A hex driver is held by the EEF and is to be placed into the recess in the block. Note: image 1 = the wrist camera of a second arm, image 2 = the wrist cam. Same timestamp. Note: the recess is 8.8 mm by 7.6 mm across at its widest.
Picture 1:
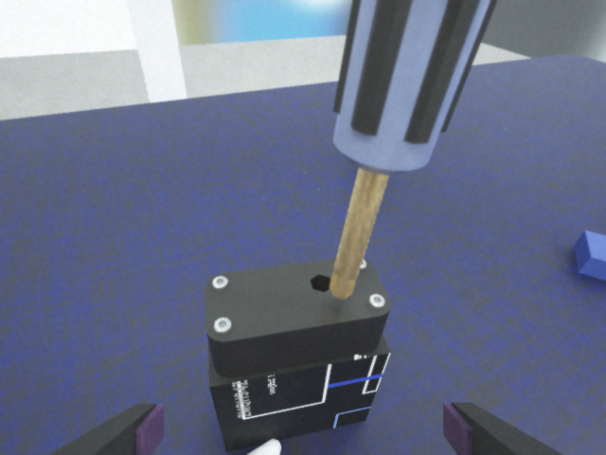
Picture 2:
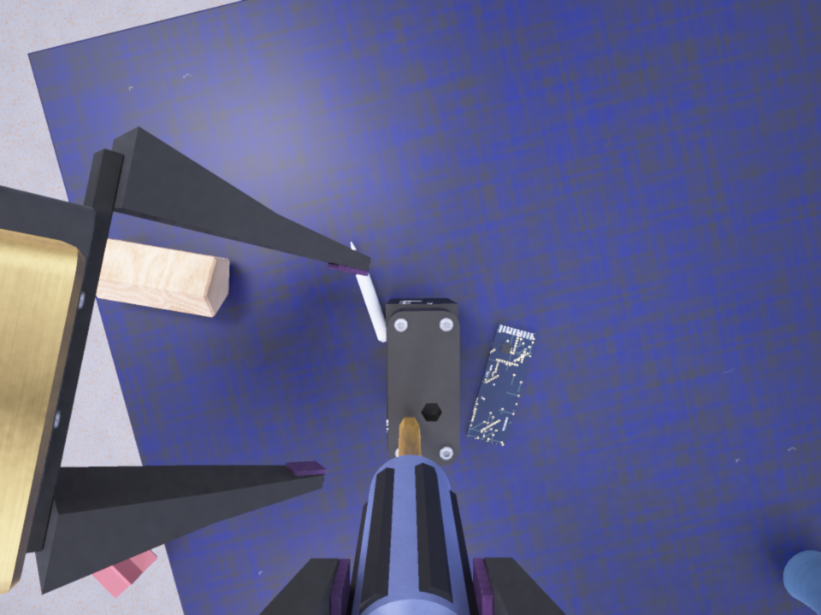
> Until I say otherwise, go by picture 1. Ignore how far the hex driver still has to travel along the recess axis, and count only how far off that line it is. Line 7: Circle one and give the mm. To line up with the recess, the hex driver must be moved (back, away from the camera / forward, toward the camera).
Back, away from the camera, 7.0 mm

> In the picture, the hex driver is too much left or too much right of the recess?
Too much right

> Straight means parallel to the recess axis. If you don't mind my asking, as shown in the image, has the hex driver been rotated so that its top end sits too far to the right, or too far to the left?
Its top end sits 4.2° too far to the right.

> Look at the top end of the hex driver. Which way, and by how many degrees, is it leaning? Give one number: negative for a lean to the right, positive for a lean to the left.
-4.2°

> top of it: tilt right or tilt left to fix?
left

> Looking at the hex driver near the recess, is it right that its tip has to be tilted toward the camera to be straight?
No
